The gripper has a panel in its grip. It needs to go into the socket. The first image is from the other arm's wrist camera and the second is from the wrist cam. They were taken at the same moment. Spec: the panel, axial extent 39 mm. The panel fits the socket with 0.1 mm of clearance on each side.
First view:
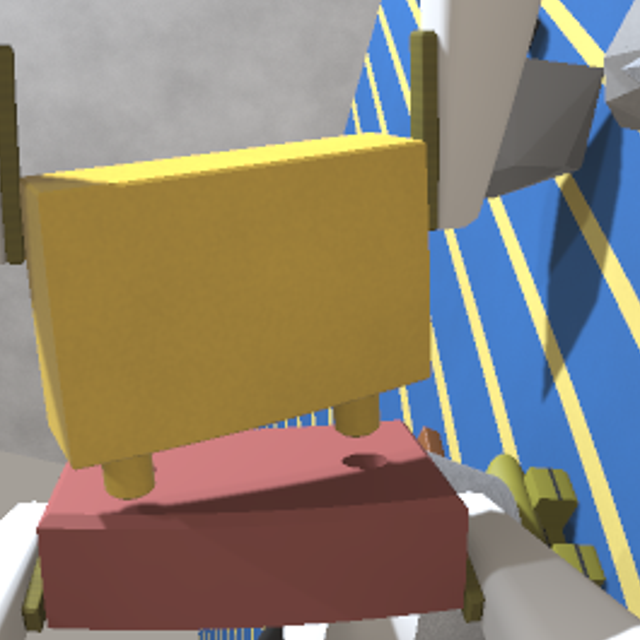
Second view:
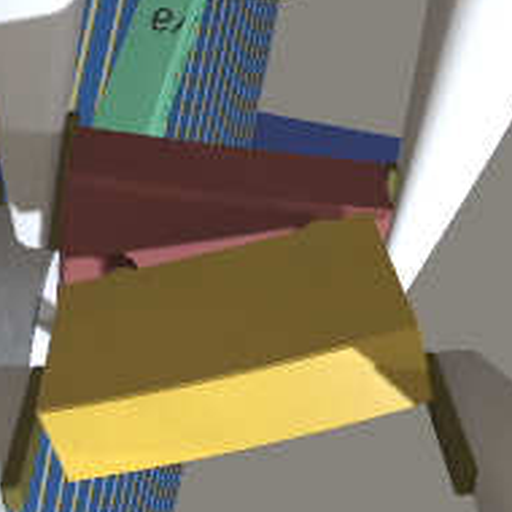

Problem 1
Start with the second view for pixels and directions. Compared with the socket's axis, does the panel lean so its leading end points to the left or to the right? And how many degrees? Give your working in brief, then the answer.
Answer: Leading end at [222, 259]
30 mm back along its center line: [232, 370]
If it were straight, that would be at [218, 394]
The difference has a component of 13.1 px to the right
At about 7.71 px/mm, that's 13.1 / 7.71 = 1.7 mm
Its rear end leans asin(1.7 / 30) = 3° that way, so its leading end points to the left
Answer: left, 3°
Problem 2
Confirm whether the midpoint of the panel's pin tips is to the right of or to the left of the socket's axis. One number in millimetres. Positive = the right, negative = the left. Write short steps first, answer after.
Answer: Leading end at [222, 259], socket at [214, 281]
Gap along the axis ≈ 4.0 mm
Pushed straight in, it lands at [222, 244]
Its miss has a component of 6.7 px to the right
Scale that way ≈ 6.2 px/mm
Offset = 6.7 / 6.2 = 1.1 mm
Answer: 1.1
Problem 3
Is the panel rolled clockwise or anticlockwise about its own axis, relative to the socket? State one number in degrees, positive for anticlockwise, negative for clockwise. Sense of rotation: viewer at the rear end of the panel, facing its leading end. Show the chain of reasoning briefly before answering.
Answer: Across its leading end, its midline runs from [106, 285] to [339, 229]
Matched to the socket, that would run from [101, 246] to [340, 268]
So it's rolled about 22° anticlockwise
Answer: 22
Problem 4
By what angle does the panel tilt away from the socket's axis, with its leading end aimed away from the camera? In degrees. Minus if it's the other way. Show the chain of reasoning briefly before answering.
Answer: If it were straight, the panel would be seen about 38° from end-on
It's seen about 30° from end-on
Its rear end leans 38 - 30 = 8° nearer to the camera, so its leading end points further from the camera
Answer: 8
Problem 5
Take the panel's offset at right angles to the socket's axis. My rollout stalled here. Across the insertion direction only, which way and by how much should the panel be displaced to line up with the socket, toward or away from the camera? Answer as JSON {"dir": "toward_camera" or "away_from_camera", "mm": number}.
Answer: {"dir": "away_from_camera", "mm": 7.6}
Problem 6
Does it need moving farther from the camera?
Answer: Yes.
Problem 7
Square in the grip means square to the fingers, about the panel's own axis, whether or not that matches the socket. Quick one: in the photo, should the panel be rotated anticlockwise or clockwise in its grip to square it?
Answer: It should be rotated clockwise in its grip.
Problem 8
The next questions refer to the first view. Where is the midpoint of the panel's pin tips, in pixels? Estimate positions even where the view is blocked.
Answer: [249, 460]
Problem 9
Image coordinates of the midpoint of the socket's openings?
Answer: [249, 467]
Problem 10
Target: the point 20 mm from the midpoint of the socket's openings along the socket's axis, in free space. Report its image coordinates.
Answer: [245, 328]
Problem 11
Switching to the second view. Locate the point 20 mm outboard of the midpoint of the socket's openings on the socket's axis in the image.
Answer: [211, 363]
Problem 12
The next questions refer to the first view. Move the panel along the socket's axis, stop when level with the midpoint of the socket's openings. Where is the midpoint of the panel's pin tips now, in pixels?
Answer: [250, 488]
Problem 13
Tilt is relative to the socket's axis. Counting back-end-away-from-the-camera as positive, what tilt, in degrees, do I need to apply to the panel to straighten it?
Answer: 8 degrees
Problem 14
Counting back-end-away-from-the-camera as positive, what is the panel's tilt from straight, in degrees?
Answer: -8 degrees
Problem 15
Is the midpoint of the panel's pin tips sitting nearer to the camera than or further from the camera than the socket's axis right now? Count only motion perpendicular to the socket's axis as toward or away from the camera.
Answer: nearer
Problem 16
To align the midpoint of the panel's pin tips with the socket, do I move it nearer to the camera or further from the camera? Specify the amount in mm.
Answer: further, 7.7 mm
